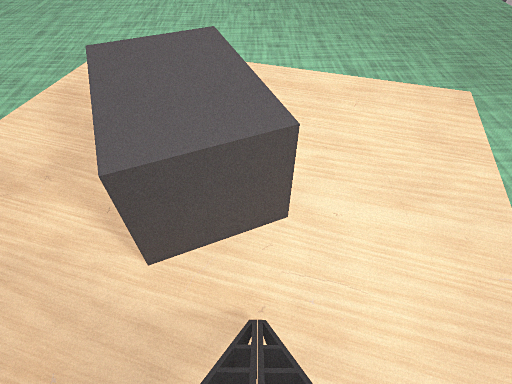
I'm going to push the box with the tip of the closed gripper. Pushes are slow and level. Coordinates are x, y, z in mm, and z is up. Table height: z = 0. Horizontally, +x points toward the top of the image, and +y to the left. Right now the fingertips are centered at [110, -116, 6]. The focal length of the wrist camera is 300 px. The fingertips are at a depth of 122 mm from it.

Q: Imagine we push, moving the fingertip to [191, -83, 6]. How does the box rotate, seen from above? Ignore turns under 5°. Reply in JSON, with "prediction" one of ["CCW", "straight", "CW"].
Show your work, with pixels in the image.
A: The push goes from [257, 325] to [200, 182].
In the image, it goes mostly up.
The center of mass is at [185, 130]. Projected to the push's height, it's at [192, 162].
The push's line passes through the center of mass.
Pushing up, through the center of mass, slides it with almost no turn.
Answer: {"prediction": "straight"}

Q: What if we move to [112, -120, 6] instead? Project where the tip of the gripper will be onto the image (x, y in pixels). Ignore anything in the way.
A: [266, 319]

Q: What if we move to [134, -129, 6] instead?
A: [284, 270]

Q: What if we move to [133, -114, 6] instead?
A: [251, 272]

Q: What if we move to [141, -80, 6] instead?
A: [181, 258]

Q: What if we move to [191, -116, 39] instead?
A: [257, 137]

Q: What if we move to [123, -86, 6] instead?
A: [188, 293]
